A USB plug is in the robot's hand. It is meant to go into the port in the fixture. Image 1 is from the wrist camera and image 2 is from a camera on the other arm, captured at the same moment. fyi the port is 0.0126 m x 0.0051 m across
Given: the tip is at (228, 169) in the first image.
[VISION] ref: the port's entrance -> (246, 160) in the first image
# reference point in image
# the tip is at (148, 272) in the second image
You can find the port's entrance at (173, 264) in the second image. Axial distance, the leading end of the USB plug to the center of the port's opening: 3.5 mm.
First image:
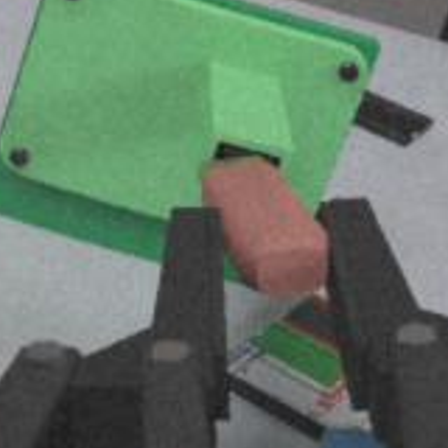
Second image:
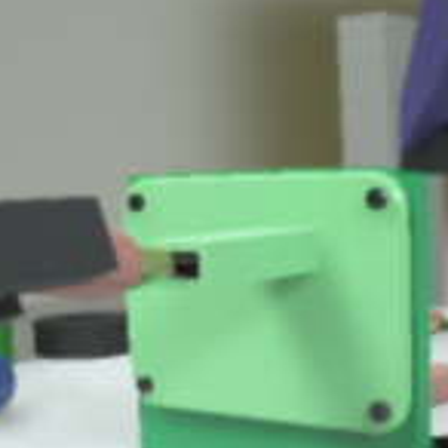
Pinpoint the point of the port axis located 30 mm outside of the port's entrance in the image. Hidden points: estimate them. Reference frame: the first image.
(255, 236)
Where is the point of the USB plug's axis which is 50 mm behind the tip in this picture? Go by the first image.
(291, 269)
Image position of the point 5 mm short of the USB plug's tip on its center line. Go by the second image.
(132, 270)
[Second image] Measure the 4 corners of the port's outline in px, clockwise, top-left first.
(147, 251), (198, 252), (200, 279), (148, 277)
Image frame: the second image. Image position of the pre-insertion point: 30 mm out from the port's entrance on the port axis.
(61, 281)
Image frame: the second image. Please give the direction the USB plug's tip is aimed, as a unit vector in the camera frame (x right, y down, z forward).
[0.55, 0.00, 0.83]
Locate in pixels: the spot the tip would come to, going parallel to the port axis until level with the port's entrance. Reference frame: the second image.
(159, 270)
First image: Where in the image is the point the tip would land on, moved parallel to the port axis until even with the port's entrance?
(228, 161)
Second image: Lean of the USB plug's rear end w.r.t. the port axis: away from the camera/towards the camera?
Towards
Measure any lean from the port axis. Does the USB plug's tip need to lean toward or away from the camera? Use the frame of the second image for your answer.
It needs to lean toward the camera.
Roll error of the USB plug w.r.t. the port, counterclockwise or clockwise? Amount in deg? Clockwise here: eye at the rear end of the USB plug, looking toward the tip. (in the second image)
Counterclockwise, 20°
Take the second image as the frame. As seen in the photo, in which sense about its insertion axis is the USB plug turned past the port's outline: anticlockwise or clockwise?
anticlockwise
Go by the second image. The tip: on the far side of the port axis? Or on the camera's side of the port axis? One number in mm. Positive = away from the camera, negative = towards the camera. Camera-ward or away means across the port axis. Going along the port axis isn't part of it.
3
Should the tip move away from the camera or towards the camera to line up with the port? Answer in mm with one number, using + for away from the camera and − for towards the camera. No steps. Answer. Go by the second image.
-3
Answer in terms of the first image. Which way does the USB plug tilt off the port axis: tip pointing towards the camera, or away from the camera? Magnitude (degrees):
Away, 7°
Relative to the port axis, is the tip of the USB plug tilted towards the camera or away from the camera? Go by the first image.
Away
